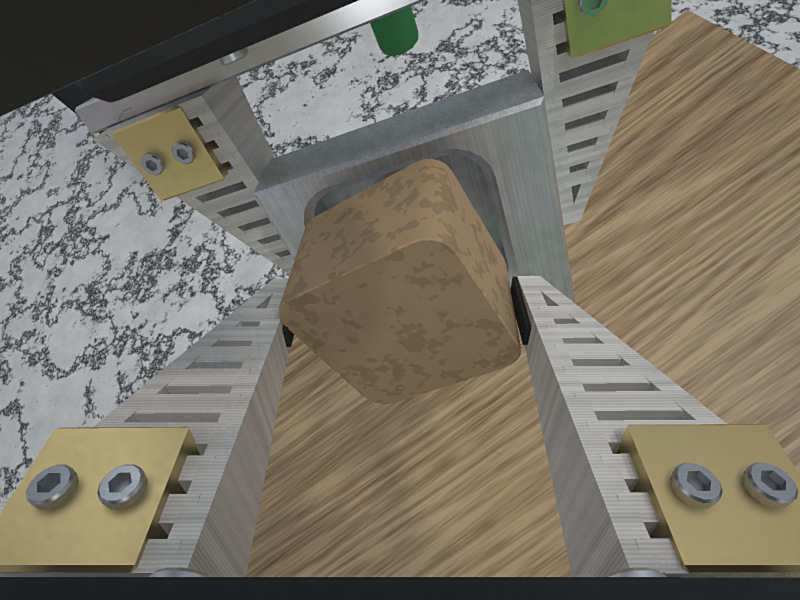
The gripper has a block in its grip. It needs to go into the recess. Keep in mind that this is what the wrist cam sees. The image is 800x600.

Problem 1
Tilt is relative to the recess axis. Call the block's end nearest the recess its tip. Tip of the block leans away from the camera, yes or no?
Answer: No

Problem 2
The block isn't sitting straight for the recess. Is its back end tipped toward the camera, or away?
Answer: Away

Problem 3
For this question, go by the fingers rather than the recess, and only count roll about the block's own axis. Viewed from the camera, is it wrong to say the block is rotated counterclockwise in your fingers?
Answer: No

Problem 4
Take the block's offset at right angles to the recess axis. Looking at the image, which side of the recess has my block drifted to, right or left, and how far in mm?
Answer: Left, 2 mm

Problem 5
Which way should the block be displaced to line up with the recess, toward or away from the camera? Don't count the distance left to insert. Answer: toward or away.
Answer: away

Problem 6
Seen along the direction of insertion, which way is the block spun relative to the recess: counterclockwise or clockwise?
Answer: It's spun counterclockwise.

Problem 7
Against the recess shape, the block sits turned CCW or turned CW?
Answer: CCW
